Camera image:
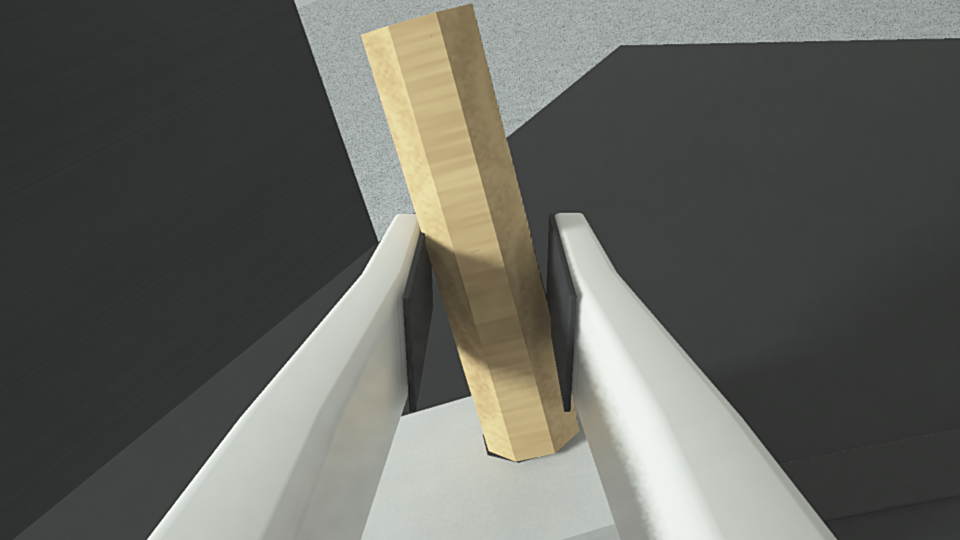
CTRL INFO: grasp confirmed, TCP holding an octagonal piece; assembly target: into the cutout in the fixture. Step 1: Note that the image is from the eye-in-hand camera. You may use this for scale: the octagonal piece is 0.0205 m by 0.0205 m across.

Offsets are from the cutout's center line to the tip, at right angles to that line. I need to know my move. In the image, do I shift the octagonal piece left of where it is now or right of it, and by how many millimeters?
Left of it, 1 mm

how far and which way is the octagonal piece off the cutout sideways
1 mm right

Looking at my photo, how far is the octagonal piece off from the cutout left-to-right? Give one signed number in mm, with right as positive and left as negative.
+1 mm

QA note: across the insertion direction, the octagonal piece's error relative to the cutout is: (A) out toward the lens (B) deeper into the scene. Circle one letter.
A
